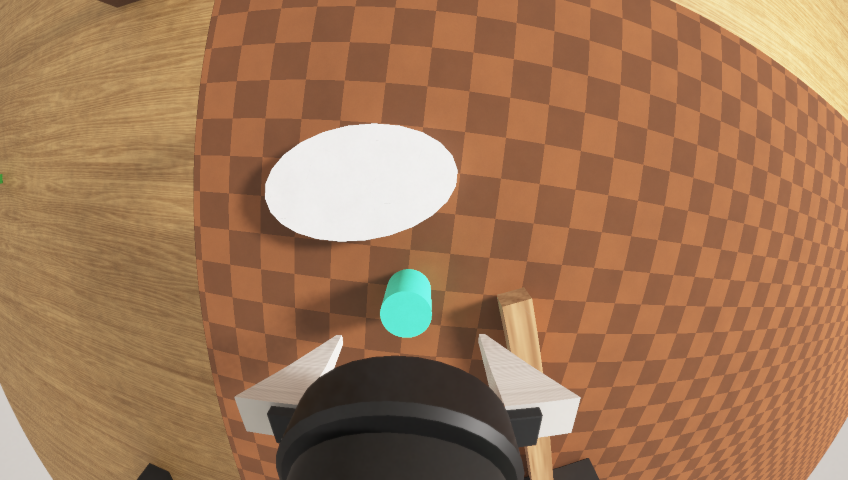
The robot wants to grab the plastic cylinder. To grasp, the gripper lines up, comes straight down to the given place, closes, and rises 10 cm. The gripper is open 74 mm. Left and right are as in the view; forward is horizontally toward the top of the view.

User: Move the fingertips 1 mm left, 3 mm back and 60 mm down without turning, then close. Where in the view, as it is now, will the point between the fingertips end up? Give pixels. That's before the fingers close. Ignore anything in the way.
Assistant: (412, 301)

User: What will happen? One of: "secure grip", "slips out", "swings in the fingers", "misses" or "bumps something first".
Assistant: secure grip
